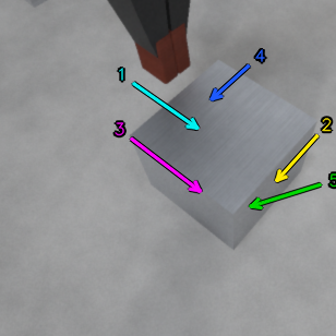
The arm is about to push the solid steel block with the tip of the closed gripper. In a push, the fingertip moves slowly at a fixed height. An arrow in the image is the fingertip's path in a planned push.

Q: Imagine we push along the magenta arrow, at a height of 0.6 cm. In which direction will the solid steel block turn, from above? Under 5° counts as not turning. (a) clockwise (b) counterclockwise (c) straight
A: b
